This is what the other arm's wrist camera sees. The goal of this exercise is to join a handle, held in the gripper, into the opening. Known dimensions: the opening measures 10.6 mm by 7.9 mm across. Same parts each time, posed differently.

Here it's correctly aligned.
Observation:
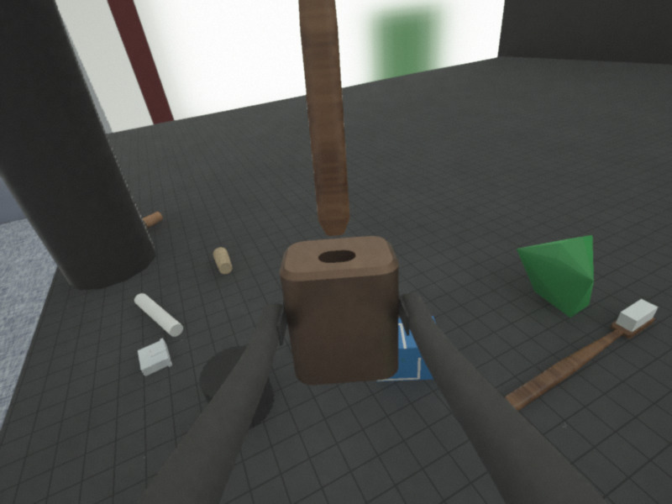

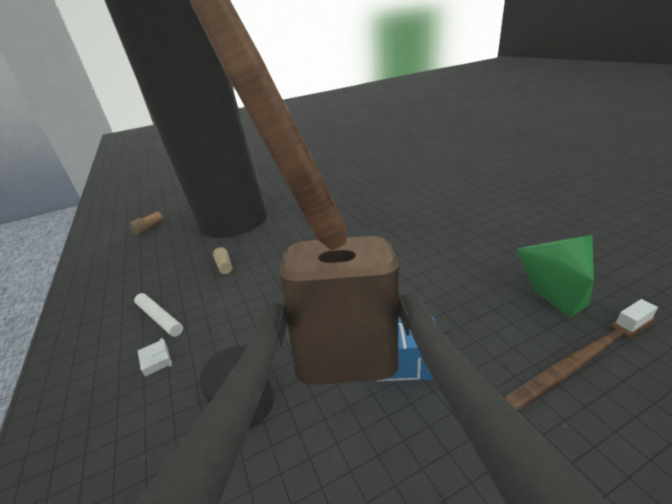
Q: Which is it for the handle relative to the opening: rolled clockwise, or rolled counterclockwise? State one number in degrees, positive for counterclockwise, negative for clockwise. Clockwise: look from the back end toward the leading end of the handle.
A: -2

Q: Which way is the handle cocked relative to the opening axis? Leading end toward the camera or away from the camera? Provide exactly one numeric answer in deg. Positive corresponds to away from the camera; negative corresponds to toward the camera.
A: 5

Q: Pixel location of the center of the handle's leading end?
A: (337, 244)

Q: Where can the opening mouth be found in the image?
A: (336, 256)

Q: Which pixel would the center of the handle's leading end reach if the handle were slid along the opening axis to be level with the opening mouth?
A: (338, 258)

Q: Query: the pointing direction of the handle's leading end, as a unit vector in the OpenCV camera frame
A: [0.42, 0.78, 0.46]

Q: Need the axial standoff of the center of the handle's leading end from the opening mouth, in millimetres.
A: 4.1 mm

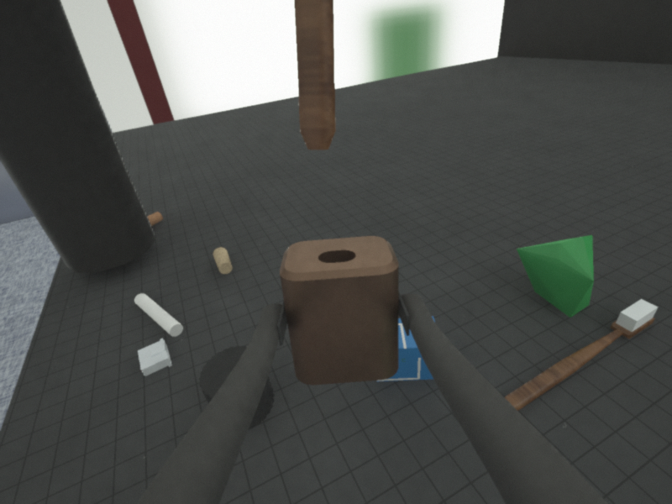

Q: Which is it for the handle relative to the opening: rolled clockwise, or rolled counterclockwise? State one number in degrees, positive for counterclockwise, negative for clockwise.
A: -21

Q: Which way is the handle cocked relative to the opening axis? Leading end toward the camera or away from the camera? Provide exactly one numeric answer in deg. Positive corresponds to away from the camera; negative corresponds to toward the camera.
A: -2

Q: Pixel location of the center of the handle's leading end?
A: (318, 149)

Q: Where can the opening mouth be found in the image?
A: (336, 256)

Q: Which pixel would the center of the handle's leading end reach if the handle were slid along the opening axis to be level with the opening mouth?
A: (328, 261)

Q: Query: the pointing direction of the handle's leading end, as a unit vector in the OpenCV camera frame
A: [0.01, 0.93, 0.38]

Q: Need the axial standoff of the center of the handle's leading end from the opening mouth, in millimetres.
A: 29.8 mm

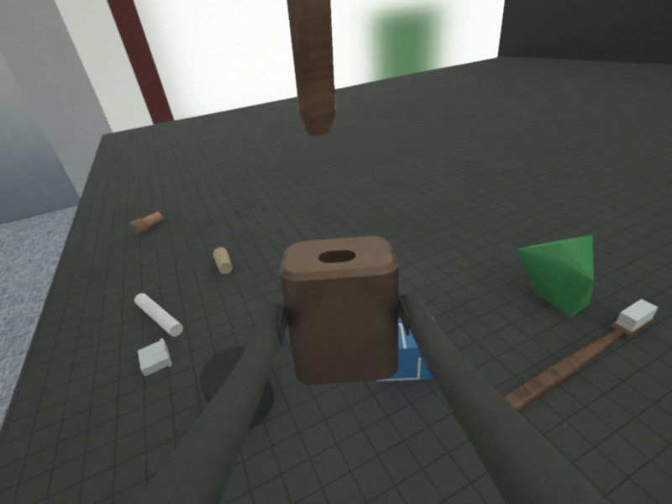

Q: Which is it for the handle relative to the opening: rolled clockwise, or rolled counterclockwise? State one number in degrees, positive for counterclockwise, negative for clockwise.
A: 28

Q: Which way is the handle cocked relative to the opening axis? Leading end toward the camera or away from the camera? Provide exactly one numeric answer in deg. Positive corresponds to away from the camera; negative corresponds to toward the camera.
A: 17

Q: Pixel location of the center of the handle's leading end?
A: (319, 132)

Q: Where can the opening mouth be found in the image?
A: (336, 256)

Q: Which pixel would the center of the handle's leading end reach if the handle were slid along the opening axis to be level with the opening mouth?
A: (330, 264)

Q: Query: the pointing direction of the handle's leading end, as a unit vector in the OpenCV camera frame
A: [0.04, 0.75, 0.66]

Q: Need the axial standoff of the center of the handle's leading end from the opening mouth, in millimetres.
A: 33.9 mm

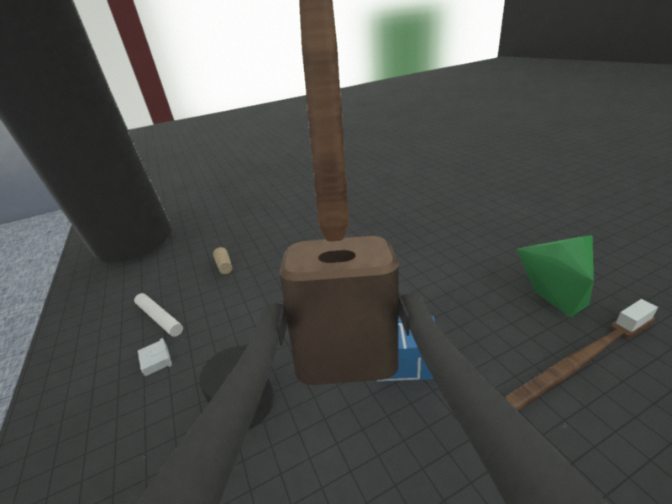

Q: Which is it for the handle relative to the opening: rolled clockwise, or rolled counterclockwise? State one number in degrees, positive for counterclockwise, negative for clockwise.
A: -2

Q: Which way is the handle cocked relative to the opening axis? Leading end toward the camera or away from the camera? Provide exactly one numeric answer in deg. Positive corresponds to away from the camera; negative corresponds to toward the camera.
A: 0

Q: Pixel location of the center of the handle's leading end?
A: (334, 238)

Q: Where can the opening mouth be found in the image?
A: (336, 256)

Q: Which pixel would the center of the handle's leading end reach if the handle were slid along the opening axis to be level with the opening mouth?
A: (335, 250)

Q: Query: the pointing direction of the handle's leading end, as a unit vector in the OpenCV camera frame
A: [0.07, 0.91, 0.42]

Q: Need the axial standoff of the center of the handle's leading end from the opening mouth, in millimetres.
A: 3.8 mm

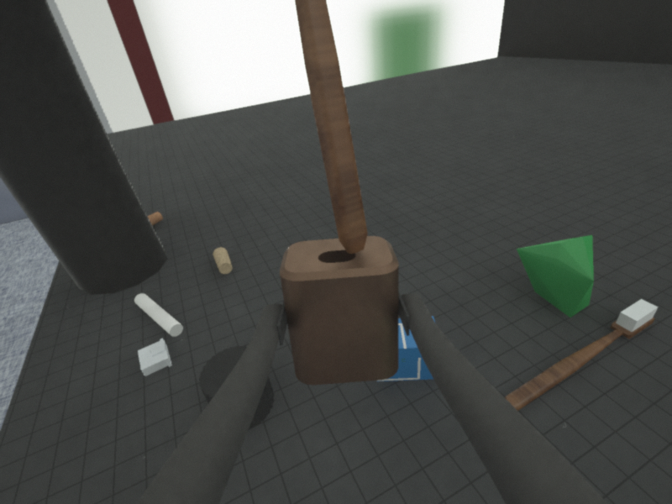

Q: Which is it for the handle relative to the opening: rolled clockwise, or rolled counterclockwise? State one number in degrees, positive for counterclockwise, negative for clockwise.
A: 28

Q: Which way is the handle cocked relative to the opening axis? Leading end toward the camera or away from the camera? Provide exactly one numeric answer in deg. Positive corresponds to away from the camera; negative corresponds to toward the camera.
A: -2

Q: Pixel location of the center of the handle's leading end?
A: (355, 250)

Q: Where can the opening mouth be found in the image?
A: (336, 256)

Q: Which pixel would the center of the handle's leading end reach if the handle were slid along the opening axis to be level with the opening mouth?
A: (355, 252)

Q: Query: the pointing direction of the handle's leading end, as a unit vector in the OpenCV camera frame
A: [0.19, 0.91, 0.38]

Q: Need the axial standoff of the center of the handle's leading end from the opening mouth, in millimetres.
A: 0.8 mm

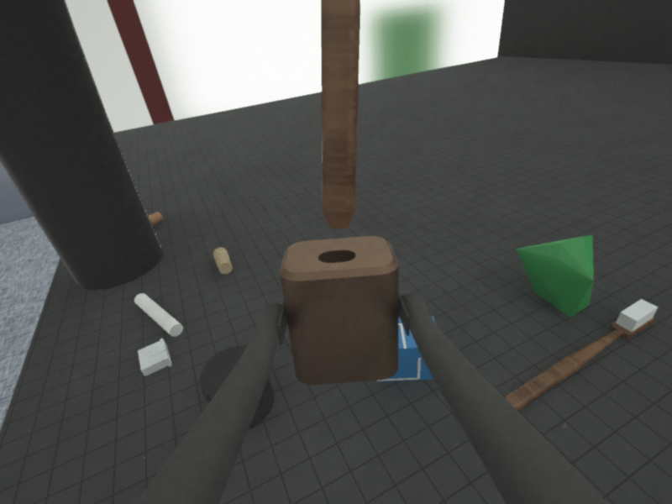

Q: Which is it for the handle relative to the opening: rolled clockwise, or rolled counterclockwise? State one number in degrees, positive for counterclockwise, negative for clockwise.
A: -13

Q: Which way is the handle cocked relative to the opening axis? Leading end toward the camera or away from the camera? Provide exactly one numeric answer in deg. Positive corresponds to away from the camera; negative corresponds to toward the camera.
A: 0

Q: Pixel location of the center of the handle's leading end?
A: (338, 226)

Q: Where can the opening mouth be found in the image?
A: (336, 256)

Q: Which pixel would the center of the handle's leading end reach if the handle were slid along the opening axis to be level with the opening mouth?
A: (341, 259)

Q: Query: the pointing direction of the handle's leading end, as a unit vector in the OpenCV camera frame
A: [-0.01, 0.91, 0.41]

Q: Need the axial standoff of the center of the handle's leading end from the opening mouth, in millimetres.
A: 9.7 mm

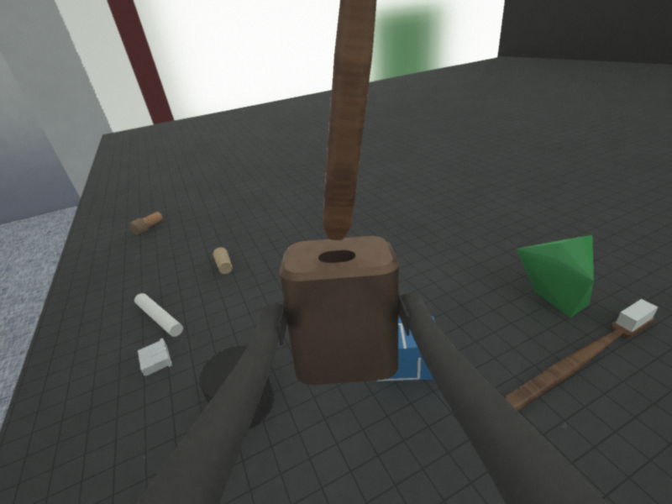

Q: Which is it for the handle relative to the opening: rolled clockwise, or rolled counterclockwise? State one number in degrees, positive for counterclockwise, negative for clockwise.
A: 1

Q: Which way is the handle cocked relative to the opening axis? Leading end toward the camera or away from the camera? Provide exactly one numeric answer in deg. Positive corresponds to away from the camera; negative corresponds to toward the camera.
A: 12

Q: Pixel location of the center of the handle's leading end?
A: (335, 236)

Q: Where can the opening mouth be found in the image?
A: (336, 256)

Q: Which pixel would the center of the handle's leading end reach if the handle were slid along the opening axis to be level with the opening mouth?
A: (336, 245)

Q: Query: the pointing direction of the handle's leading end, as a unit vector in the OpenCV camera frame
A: [-0.08, 0.80, 0.59]

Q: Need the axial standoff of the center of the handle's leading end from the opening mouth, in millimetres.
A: 2.8 mm
